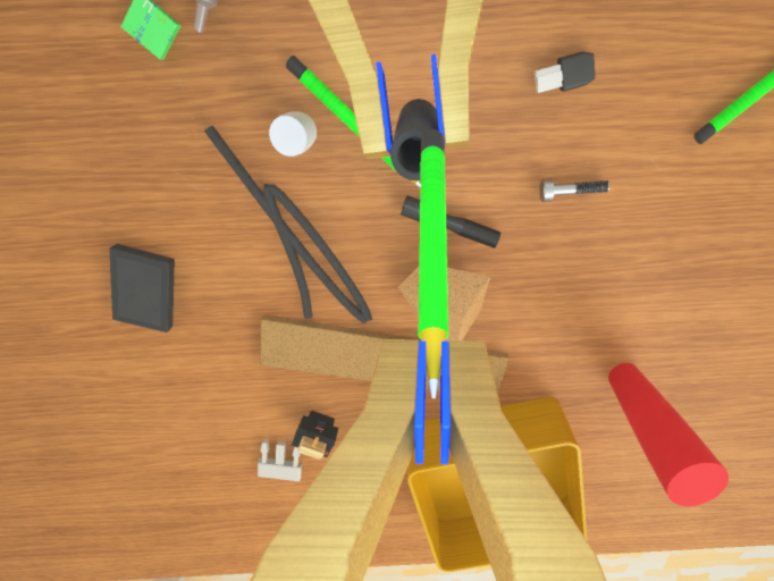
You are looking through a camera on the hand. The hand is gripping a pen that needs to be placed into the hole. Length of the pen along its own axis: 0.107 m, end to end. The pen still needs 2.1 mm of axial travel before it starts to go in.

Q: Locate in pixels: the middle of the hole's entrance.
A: (415, 155)

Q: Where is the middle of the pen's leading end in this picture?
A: (432, 138)

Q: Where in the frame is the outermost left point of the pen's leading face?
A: (423, 137)

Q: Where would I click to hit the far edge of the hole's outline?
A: (413, 172)

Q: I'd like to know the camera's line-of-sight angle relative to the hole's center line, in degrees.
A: 16.8°

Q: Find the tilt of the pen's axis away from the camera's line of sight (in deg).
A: 35.3°

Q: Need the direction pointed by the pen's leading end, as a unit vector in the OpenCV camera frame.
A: [-0.01, -0.88, 0.48]

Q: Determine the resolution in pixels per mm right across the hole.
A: 2.6

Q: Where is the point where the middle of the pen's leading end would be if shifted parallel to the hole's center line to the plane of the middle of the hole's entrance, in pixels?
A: (432, 136)

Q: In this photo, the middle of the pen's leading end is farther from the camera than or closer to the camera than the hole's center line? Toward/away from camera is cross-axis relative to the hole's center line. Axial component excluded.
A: closer

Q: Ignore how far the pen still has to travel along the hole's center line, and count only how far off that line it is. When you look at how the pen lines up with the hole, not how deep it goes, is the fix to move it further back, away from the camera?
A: Yes

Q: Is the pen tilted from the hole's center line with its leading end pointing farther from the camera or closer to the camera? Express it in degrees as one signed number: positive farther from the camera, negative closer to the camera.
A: -20.3

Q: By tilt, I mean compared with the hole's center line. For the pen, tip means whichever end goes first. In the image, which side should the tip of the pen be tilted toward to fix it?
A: Right

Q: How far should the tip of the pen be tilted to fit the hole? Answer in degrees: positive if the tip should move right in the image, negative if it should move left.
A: +2.8°

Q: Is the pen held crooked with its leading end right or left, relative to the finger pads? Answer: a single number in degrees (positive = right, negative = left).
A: -1.0
